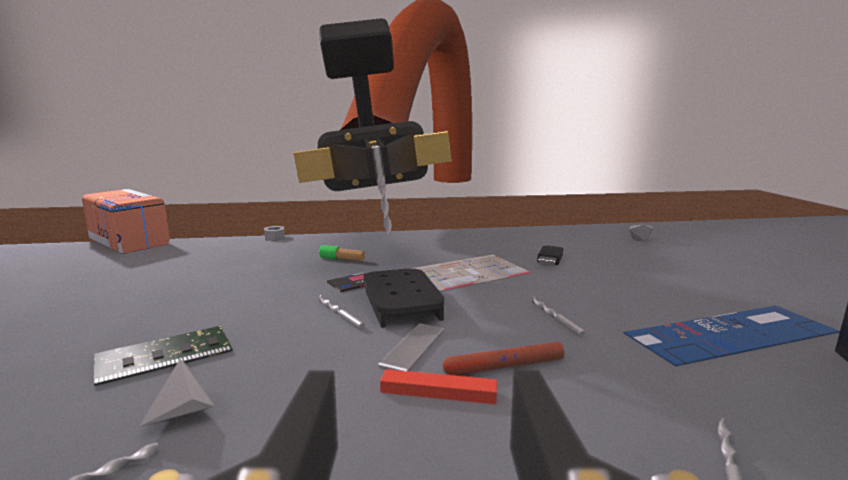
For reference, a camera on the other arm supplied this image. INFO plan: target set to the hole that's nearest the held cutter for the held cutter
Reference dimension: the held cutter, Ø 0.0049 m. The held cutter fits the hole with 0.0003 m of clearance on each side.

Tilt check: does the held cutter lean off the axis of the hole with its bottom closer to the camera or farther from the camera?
Closer
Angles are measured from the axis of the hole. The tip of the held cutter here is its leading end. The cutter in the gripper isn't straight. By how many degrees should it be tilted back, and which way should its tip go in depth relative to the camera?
3.4°, tip away from the camera
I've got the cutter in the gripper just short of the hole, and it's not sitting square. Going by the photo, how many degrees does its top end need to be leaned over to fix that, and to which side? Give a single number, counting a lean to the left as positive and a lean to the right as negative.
-7.4°
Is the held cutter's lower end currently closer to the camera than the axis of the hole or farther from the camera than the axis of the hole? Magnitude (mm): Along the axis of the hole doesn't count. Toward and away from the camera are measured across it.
0.3 mm farther
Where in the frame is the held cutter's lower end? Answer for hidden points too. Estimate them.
(389, 234)
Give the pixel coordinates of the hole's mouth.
(393, 293)
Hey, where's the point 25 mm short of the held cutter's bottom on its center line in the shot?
(383, 195)
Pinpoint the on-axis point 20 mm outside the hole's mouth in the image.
(393, 264)
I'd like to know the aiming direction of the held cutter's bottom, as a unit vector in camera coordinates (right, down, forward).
[0.13, 0.96, 0.23]
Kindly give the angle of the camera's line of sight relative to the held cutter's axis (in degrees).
78.0
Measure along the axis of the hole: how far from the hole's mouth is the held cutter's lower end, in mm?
40.6 mm
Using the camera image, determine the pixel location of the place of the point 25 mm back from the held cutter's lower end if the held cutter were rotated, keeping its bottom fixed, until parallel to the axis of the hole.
(388, 195)
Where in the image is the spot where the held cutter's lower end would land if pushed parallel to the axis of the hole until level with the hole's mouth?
(390, 293)
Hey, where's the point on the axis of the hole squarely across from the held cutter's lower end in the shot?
(393, 234)
